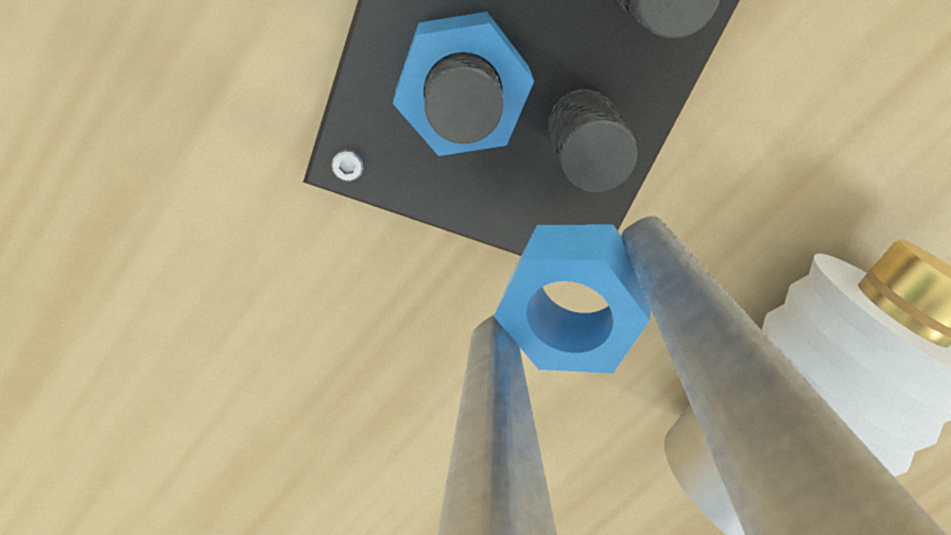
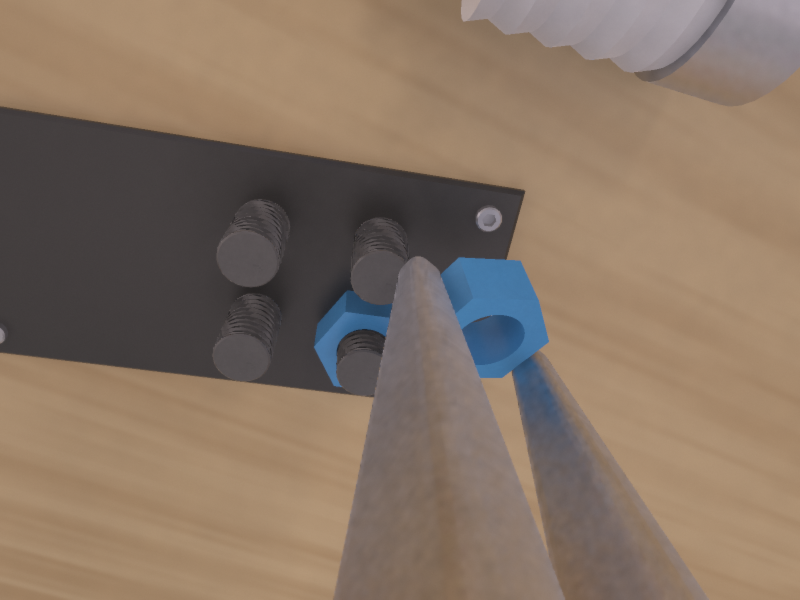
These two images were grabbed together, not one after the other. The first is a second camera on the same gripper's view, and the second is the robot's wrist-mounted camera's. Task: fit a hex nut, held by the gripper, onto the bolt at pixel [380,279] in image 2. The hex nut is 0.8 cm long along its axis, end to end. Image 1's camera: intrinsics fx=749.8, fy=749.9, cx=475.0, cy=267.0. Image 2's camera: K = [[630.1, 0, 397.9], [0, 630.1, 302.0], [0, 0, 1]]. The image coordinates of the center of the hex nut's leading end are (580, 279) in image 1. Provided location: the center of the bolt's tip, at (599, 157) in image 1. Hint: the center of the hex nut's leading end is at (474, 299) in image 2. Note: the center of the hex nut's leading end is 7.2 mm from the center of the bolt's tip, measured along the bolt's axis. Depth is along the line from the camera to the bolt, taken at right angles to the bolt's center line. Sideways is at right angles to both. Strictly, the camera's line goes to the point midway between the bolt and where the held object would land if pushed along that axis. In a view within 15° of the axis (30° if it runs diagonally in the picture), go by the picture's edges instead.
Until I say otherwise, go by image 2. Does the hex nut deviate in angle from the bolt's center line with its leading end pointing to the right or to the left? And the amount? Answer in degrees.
5° left

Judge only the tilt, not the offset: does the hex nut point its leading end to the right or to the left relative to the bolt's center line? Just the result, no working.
left

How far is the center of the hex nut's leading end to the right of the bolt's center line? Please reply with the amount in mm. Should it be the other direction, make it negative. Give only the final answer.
13.7

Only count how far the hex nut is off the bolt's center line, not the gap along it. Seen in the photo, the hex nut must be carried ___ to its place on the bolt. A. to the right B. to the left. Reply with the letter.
B

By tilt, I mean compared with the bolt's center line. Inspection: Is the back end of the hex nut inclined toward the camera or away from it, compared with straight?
The back end is inclined 17° away from the camera.

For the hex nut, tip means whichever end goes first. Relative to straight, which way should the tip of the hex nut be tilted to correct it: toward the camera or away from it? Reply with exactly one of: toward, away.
away

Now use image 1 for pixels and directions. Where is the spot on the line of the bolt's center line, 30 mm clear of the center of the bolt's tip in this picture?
(657, 272)

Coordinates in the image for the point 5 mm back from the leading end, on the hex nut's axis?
(573, 301)

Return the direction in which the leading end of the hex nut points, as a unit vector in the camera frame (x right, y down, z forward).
[0.27, -0.52, 0.81]

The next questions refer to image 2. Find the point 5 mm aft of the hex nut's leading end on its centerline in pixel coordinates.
(482, 323)

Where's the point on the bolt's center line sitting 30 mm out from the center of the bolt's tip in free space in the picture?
(382, 393)

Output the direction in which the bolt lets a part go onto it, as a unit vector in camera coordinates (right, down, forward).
[-0.03, -0.48, 0.88]

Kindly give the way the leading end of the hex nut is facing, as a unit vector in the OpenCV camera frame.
[-0.16, -0.69, 0.70]

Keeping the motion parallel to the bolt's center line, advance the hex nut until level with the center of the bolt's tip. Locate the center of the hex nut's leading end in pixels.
(467, 277)

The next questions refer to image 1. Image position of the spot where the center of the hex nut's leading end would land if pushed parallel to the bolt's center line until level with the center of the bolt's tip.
(572, 253)

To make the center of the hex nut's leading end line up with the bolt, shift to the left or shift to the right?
right

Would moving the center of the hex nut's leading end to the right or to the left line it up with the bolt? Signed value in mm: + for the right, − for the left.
7.8
